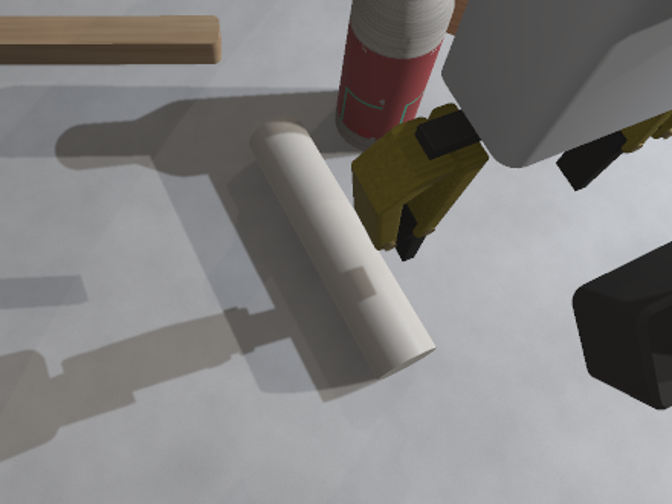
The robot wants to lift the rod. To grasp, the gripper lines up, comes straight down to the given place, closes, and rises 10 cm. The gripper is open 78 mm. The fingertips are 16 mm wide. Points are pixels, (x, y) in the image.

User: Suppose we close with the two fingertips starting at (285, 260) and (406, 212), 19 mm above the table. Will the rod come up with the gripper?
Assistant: Yes
